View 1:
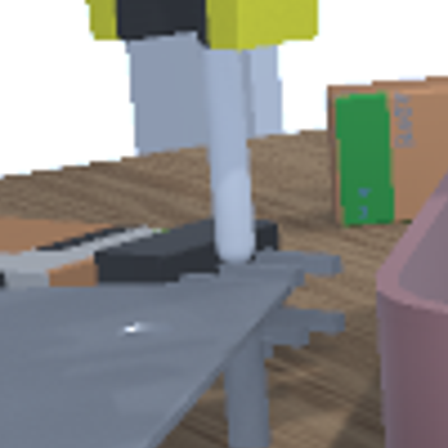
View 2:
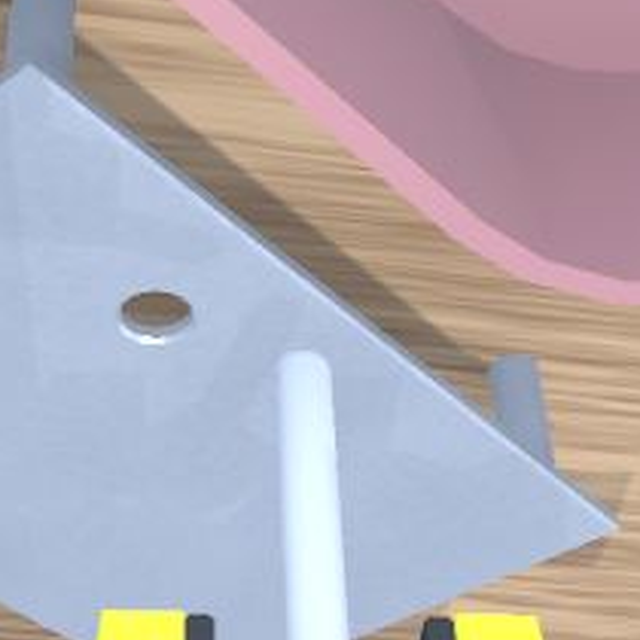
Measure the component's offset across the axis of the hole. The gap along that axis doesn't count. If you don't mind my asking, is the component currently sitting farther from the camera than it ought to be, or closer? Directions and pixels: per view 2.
closer
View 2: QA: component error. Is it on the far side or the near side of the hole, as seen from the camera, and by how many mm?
Near side, 5 mm
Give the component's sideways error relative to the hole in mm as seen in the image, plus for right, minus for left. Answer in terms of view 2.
+11 mm
